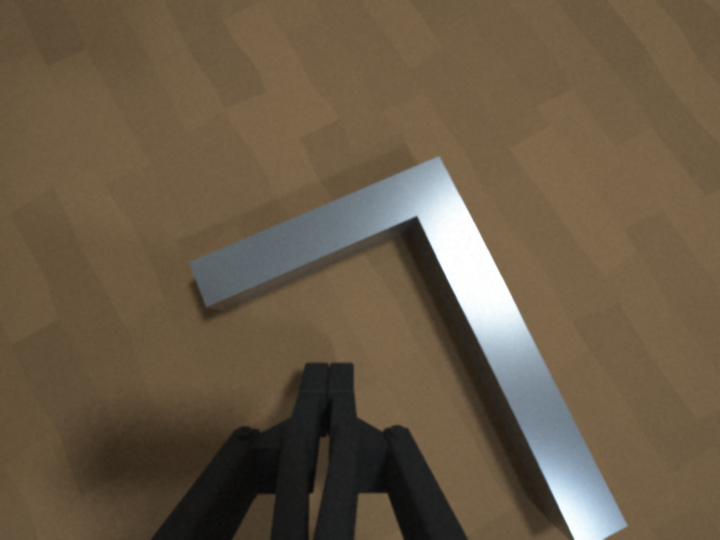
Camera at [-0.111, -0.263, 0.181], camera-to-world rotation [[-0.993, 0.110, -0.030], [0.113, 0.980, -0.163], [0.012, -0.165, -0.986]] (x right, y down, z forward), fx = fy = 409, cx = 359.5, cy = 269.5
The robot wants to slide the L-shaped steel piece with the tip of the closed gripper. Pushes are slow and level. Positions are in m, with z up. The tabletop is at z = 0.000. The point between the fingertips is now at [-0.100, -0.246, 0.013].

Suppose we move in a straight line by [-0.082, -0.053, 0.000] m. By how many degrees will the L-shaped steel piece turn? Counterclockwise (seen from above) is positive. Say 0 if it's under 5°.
0

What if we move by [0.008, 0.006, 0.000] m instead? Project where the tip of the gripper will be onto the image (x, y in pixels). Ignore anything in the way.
[309, 401]
